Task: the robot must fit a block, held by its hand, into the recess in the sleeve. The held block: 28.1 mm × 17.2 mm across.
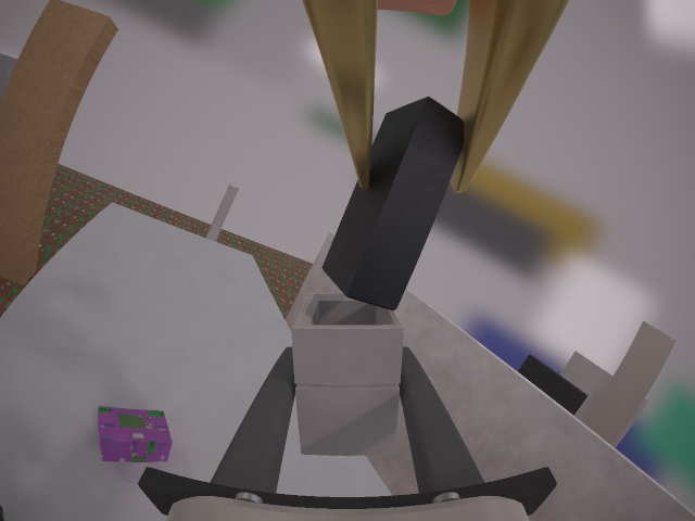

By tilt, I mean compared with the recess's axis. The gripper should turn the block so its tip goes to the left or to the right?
So the tip goes to the right.

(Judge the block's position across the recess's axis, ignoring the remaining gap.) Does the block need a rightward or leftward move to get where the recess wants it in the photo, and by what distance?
Leftward, 2.4 mm

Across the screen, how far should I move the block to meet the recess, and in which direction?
2.4 mm to the left
